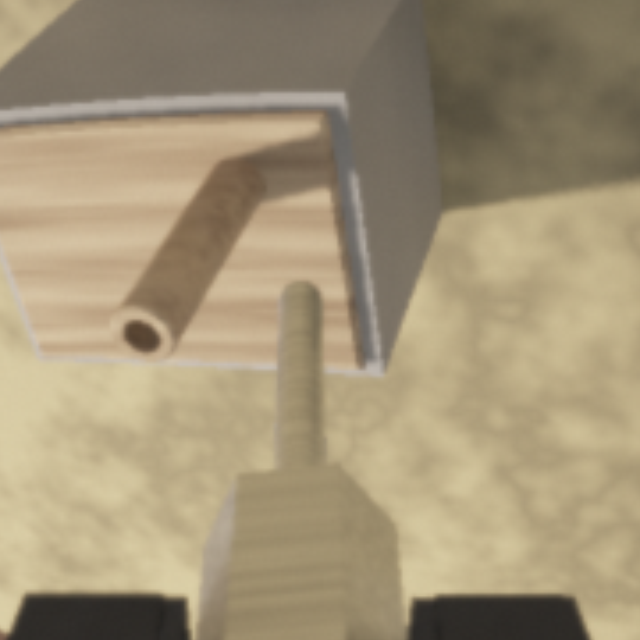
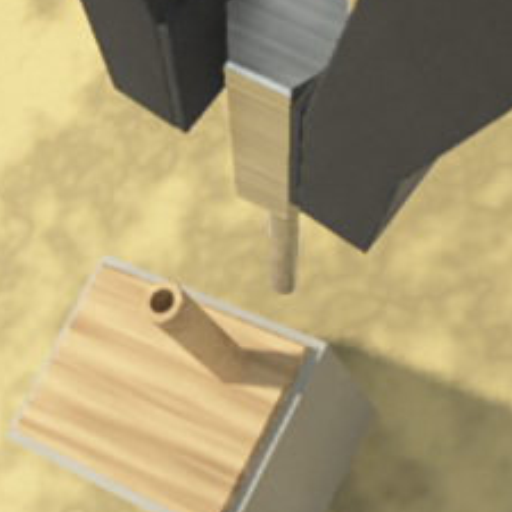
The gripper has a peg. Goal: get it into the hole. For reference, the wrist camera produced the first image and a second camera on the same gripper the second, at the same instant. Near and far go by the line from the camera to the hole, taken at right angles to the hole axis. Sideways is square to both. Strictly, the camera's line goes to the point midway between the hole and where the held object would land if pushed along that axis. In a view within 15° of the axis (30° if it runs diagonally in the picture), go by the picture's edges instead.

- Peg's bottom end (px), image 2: [283, 282]
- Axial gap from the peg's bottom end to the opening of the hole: 5.3 mm
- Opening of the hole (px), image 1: [141, 336]
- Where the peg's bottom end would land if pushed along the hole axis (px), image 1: [314, 272]
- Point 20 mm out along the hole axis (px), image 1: [76, 446]
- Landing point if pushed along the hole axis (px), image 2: [291, 294]
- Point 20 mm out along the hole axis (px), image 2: [112, 255]

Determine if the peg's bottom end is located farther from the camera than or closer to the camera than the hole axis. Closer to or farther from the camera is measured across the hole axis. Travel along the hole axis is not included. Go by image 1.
Closer

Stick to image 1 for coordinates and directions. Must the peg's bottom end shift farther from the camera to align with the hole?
Yes
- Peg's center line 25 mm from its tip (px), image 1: [300, 431]
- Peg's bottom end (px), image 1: [301, 299]
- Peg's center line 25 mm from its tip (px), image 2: [284, 217]

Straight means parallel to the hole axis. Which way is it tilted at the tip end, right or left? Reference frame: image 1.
left

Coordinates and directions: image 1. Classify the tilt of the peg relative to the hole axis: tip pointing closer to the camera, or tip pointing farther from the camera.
Farther

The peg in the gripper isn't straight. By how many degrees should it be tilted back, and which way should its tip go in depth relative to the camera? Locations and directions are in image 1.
15°, tip toward the camera
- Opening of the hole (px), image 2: [162, 300]
